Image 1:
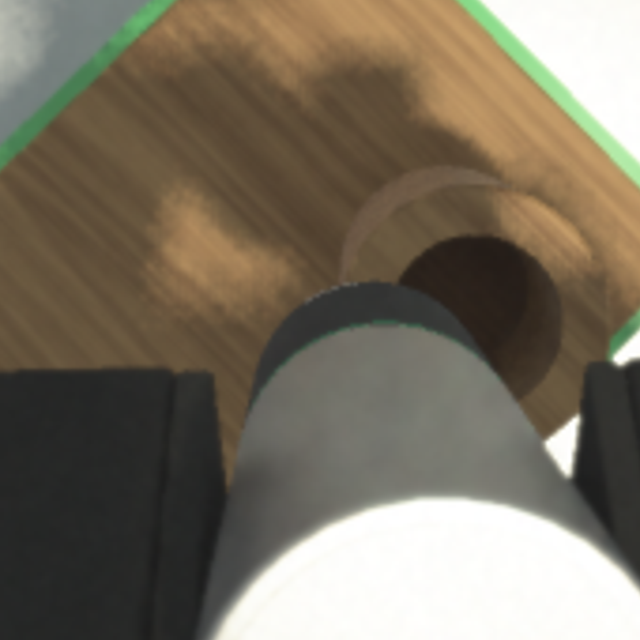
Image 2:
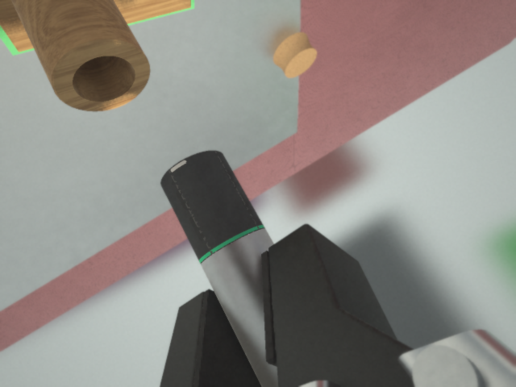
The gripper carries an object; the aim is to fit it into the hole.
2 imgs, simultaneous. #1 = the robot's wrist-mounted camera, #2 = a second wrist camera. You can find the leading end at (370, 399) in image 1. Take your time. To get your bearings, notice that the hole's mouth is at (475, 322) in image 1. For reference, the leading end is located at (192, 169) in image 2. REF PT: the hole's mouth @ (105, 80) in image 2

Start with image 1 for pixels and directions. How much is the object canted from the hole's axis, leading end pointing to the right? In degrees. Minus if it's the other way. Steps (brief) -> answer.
Leading end at (370, 399)
30 mm back along its center line: (398, 545)
If it were straight, that would be at (380, 545)
The difference has a component of 18.1 px to the right
At about 24.86 px/mm, that's 18.1 / 24.86 = 0.7 mm
Its back end leans asin(0.7 / 30) = 1° that way, so its leading end points to the left
Answer: -1

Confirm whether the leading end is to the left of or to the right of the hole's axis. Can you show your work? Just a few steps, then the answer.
Leading end at (370, 399), hole at (475, 322)
Gap along the axis ≈ 33.6 mm
Pushed straight in, it lands at (364, 319)
Its miss has a component of 111.0 px to the left
Scale that way ≈ 11.97 px/mm
Offset = 111.0 / 11.97 = 9.3 mm
Answer: Left
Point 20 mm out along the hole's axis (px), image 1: (499, 364)
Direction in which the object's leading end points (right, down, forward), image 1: [-0.04, 0.05, 1.00]
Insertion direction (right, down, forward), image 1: [-0.02, 0.05, 1.00]
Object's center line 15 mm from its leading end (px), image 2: (225, 231)
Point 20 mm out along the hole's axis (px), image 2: (139, 144)
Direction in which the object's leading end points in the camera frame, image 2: [-0.49, -0.84, 0.22]
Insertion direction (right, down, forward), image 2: [-0.51, -0.83, 0.23]
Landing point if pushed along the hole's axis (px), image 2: (126, 52)
